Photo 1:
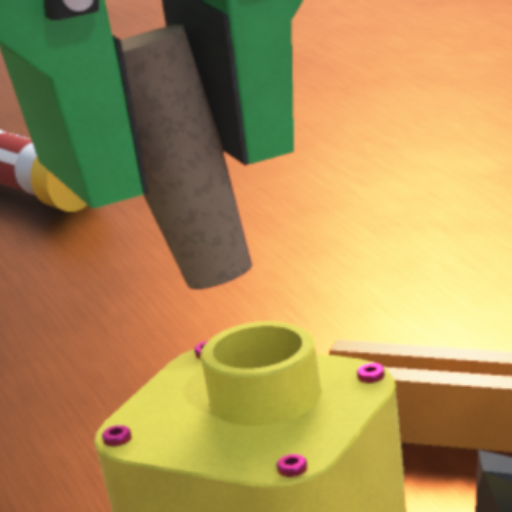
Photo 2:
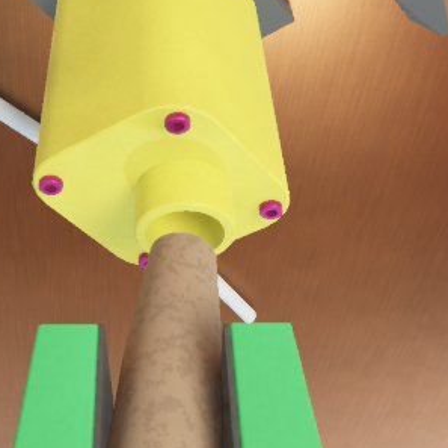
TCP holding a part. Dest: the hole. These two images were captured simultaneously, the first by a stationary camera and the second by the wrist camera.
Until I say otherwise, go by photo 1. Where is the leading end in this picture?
x=220, y=275

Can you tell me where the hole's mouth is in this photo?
x=257, y=346

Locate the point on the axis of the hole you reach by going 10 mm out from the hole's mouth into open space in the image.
x=248, y=290

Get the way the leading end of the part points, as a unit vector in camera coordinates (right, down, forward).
[0.26, 0.83, 0.49]

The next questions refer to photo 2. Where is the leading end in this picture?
x=182, y=257

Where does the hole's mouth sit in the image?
x=184, y=234

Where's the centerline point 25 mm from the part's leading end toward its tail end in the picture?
x=169, y=405

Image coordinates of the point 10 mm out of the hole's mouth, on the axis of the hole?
x=187, y=287

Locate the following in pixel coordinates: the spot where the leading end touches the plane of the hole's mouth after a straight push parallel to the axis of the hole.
x=180, y=205

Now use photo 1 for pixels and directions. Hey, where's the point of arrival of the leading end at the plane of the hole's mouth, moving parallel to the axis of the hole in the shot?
x=229, y=328

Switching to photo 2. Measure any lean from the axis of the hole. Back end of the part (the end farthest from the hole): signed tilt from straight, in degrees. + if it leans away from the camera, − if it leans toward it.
-11.3°

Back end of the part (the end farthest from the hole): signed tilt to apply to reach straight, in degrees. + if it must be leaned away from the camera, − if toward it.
11.3°

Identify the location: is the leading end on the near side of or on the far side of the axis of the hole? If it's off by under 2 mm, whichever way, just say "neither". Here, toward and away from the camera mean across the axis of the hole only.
near side

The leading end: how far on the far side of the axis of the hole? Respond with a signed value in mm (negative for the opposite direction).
-8.8

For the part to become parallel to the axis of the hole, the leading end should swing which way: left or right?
left

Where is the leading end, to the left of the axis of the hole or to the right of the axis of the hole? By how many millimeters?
left, 0.6 mm

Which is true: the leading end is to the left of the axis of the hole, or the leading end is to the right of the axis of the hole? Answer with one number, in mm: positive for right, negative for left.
-0.6
